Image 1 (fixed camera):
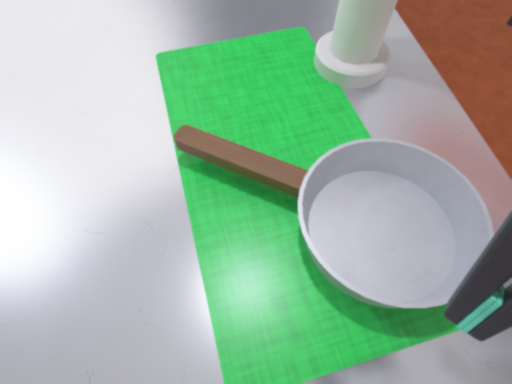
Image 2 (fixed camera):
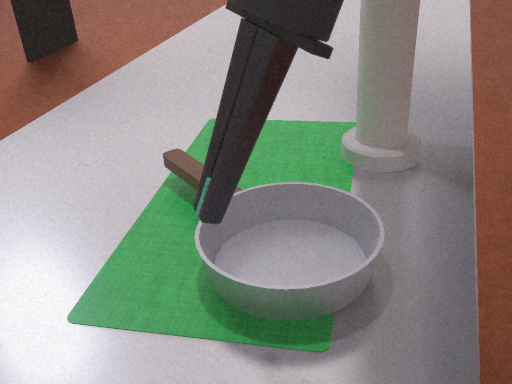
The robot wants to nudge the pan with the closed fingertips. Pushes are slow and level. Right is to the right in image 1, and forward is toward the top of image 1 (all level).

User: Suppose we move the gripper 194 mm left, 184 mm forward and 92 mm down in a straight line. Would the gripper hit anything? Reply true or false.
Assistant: true
